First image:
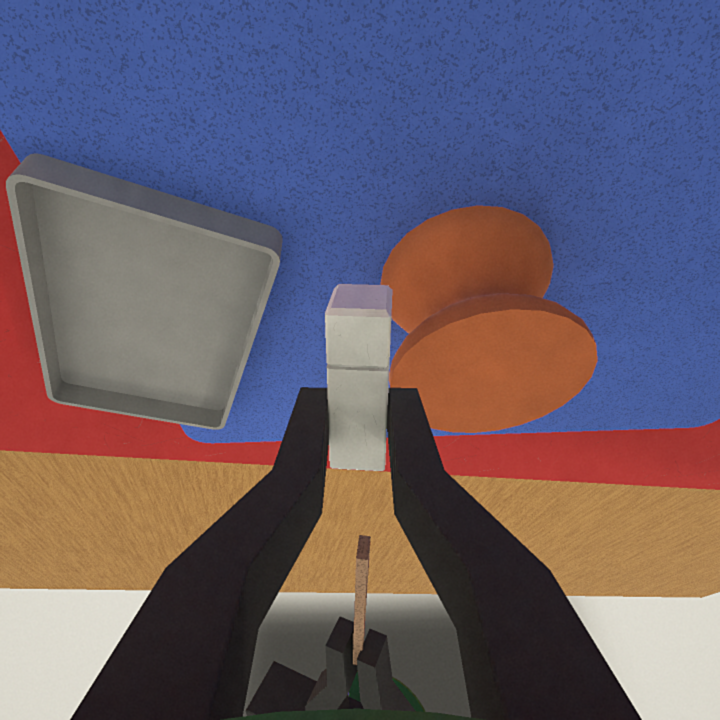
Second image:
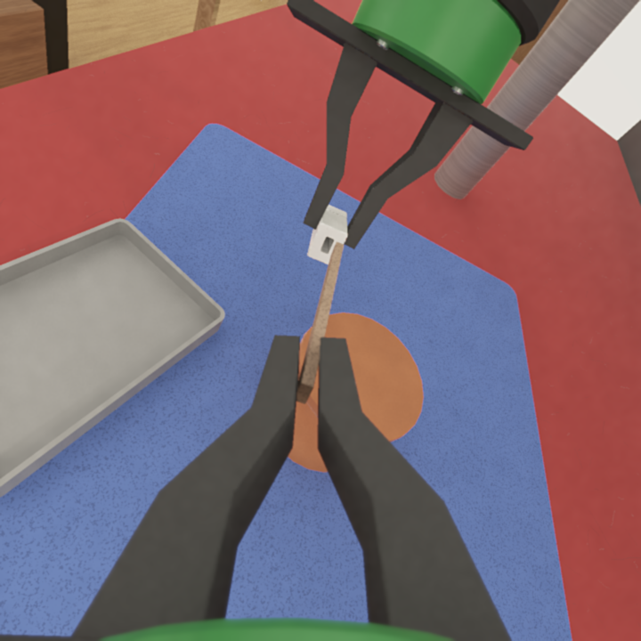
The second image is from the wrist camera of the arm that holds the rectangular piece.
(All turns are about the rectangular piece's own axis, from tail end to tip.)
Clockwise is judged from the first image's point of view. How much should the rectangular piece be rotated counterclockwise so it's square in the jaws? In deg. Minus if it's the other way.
-16
